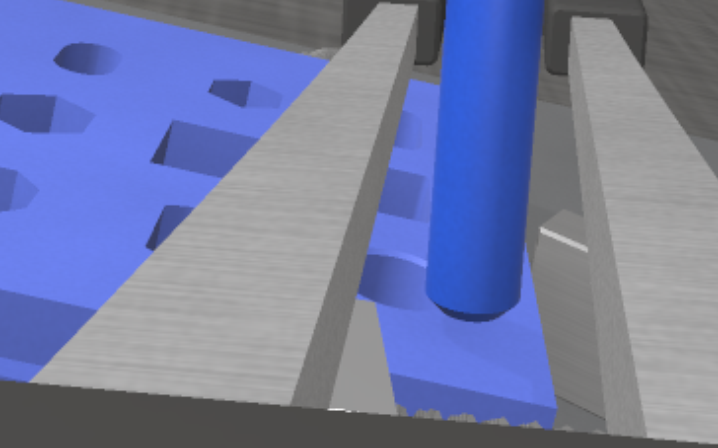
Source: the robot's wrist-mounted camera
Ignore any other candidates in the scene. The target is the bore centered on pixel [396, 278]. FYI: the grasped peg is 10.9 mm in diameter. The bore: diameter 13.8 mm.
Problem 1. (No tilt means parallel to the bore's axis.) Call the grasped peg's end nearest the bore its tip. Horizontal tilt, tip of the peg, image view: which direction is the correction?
Left
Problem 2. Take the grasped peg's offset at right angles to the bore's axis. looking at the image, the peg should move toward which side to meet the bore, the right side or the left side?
the left side
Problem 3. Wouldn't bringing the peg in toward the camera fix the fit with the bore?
No
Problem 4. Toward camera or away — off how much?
7.0 mm toward the camera.
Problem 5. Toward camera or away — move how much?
7.0 mm away from the camera.
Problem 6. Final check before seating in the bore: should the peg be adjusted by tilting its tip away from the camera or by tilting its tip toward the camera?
It should be adjusted by tilting its tip 2° away from the camera.
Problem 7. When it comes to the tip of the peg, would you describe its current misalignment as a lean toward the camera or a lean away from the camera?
Toward
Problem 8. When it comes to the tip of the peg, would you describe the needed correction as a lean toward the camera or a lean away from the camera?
Away
